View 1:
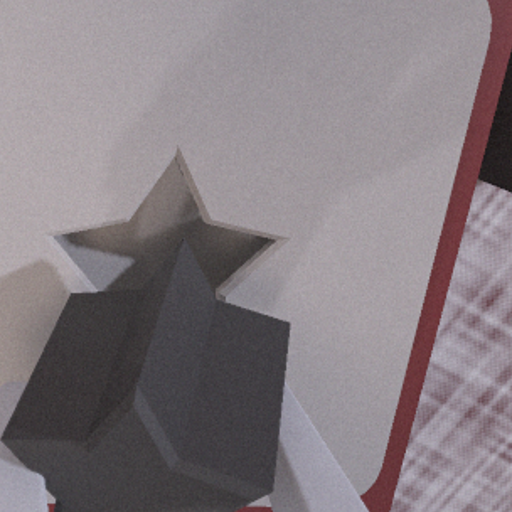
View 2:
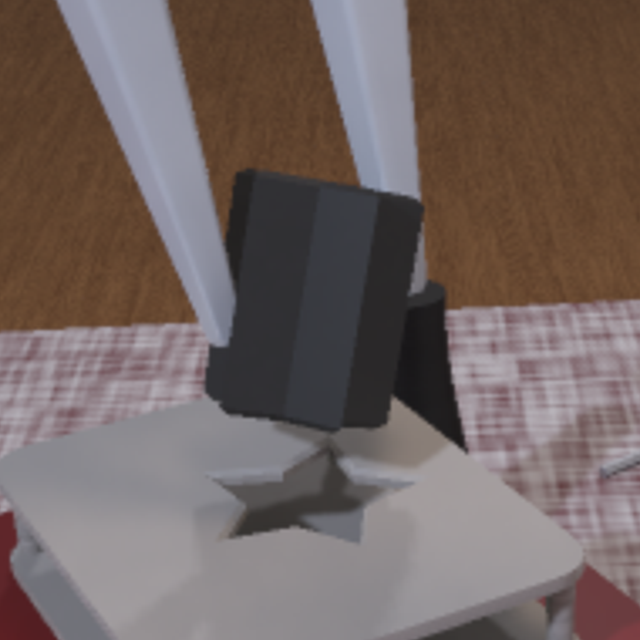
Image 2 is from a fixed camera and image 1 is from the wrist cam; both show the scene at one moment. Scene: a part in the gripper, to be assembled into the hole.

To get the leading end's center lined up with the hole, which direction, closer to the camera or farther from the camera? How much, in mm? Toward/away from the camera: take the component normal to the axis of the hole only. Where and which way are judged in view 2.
5 mm closer

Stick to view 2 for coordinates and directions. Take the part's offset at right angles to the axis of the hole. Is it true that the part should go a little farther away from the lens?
No

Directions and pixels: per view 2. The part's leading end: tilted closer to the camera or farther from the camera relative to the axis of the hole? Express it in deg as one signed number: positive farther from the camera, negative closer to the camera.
-19

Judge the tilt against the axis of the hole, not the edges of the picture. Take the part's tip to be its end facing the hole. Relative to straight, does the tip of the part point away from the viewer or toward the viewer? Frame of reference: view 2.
toward

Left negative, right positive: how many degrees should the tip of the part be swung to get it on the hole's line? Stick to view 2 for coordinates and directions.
14°

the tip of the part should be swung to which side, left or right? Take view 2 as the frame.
right

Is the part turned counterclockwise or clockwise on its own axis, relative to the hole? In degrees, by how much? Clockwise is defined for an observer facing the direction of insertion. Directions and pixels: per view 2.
2 deg counterclockwise
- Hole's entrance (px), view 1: (161, 274)
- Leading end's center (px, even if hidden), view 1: (174, 332)
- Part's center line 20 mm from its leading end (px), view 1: (154, 402)
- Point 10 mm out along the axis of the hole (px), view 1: (175, 293)
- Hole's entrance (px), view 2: (308, 492)
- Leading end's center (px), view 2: (289, 417)
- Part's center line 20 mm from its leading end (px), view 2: (307, 309)
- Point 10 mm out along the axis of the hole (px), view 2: (304, 444)
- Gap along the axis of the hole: 13 mm
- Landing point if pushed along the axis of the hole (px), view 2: (295, 479)
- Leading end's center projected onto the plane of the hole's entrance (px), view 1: (157, 305)
